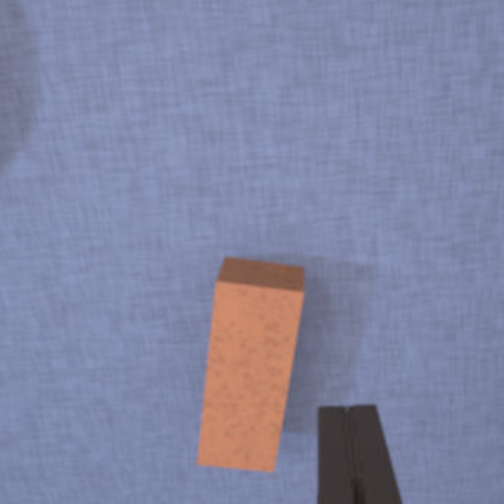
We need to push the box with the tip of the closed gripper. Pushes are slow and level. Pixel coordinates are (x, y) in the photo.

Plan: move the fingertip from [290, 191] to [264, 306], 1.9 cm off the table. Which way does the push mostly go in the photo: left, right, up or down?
down

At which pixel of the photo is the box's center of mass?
[249, 366]

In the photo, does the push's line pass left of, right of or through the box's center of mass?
Through it

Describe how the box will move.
It slides along with almost no turn.
